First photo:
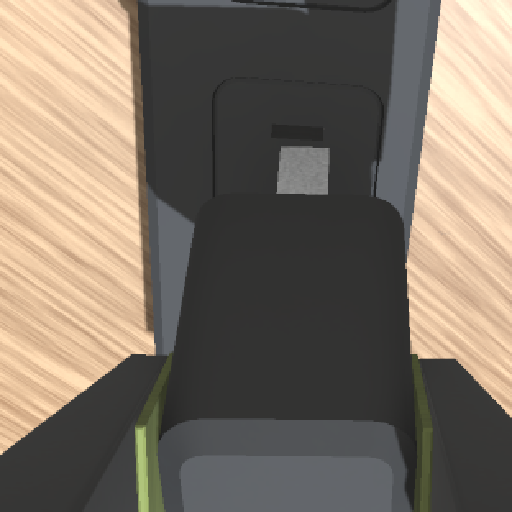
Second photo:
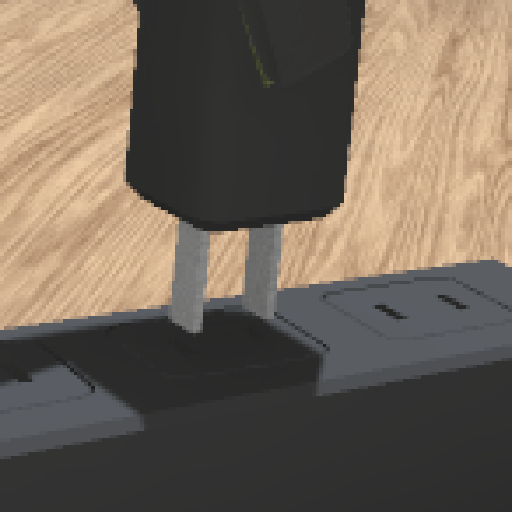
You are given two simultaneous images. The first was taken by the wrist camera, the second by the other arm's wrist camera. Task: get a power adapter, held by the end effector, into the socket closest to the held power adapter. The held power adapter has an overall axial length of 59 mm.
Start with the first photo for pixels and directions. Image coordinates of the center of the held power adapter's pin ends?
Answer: (305, 191)
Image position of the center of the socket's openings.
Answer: (295, 173)
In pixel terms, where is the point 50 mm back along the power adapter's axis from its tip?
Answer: (291, 463)
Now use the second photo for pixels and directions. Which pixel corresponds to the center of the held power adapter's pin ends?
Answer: (221, 320)
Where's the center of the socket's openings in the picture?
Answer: (218, 339)
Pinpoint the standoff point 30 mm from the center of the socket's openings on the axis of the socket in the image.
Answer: (237, 143)
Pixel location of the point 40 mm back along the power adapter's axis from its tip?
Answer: (247, 57)
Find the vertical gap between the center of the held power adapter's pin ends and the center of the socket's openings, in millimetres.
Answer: 2.3 mm
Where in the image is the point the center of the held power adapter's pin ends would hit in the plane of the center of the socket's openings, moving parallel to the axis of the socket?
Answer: (220, 335)
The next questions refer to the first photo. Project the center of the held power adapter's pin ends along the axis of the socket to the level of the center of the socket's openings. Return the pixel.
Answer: (305, 181)
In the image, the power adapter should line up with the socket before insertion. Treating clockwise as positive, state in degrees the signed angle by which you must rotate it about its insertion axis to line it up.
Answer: +3°
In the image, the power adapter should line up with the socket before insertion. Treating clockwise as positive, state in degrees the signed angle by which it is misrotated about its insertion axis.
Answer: -3°
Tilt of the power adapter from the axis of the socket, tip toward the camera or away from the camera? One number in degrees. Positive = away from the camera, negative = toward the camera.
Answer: 0
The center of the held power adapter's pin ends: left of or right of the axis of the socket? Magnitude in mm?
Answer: right, 1.5 mm
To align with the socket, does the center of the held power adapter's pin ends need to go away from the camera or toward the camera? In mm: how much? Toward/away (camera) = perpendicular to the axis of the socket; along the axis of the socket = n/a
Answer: toward, 1.2 mm
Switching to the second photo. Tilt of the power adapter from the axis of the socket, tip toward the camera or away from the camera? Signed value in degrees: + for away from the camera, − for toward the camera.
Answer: 0
